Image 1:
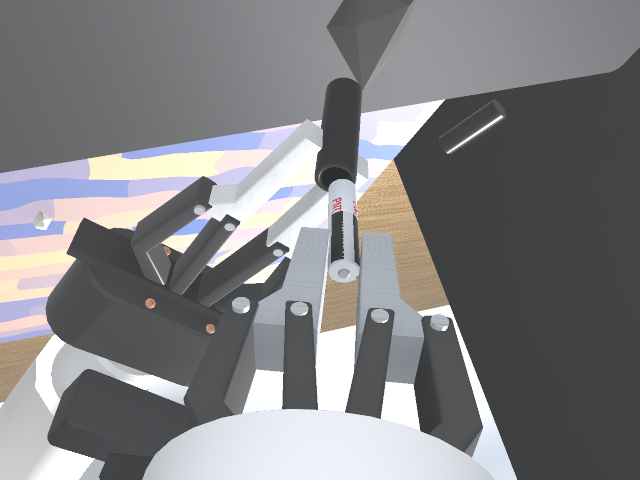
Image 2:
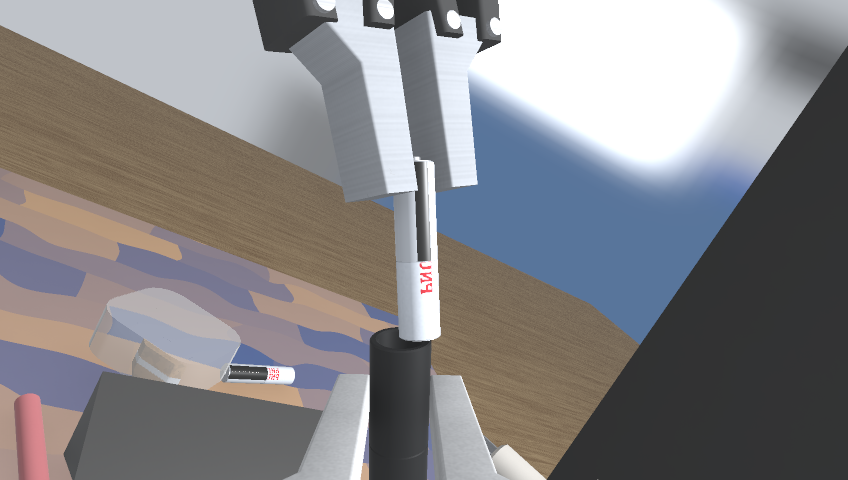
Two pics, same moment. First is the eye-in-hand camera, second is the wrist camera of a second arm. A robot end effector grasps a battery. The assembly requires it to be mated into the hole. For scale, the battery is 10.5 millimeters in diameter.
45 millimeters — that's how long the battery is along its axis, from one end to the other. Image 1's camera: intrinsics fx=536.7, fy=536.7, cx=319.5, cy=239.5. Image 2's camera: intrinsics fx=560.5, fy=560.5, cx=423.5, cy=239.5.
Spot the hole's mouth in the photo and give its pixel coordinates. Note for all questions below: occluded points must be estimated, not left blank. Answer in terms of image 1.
(335, 179)
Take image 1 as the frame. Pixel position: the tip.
(342, 189)
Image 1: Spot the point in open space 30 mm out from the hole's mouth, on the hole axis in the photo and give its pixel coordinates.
(328, 242)
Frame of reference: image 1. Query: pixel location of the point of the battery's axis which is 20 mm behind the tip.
(342, 223)
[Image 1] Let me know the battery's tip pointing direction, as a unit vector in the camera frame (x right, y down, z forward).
[0.02, -0.66, 0.75]
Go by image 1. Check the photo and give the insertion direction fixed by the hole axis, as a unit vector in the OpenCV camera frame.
[0.09, -0.78, 0.61]
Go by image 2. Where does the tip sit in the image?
(419, 336)
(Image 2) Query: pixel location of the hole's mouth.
(400, 338)
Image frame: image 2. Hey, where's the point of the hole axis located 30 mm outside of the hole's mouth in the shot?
(403, 223)
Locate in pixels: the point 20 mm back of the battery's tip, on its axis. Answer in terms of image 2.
(416, 258)
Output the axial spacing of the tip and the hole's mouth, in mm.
1.1
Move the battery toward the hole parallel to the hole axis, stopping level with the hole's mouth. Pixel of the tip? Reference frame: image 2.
(419, 340)
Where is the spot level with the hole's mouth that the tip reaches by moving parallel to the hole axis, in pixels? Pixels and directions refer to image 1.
(342, 187)
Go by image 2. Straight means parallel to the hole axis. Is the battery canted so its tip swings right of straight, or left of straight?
Right
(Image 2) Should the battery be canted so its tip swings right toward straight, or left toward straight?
Left
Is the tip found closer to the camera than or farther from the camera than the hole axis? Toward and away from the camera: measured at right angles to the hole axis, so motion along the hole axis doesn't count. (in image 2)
Closer
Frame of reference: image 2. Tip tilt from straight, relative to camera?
11° toward the camera.
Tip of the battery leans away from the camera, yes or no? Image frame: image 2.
No
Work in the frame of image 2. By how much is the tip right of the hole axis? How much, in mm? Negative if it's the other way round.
+4.8
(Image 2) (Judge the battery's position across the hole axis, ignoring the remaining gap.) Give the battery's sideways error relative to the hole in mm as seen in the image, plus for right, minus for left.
+4.8 mm
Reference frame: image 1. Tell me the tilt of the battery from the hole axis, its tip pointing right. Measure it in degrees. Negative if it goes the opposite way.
-4
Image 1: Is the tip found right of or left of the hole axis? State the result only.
Right
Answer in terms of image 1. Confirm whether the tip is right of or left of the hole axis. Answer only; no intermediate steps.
Right
